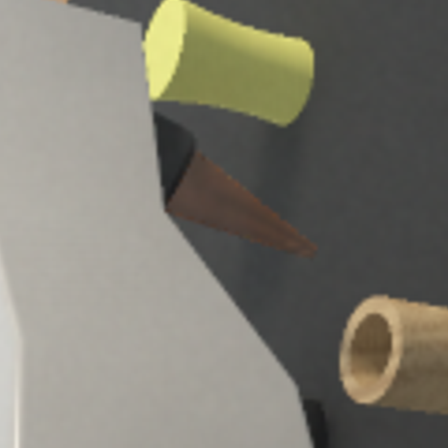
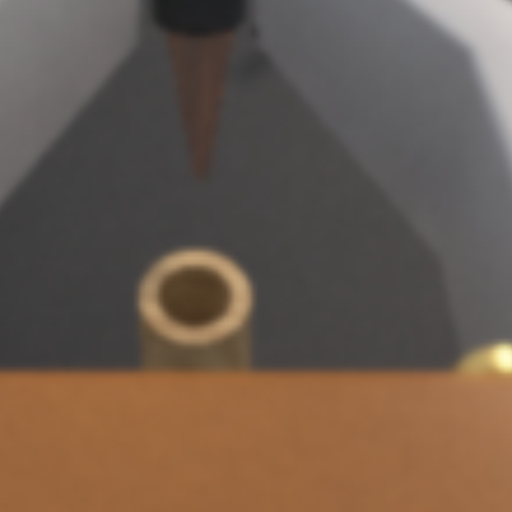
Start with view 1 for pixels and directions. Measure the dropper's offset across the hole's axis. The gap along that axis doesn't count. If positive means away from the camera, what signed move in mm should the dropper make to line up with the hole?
-7 mm

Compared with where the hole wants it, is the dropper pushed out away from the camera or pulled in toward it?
Pushed out

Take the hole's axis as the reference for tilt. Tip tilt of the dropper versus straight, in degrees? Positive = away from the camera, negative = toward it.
-13°

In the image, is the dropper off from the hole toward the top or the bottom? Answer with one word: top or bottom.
top

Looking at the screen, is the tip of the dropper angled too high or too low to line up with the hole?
Too low

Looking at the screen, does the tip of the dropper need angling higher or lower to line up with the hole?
Higher
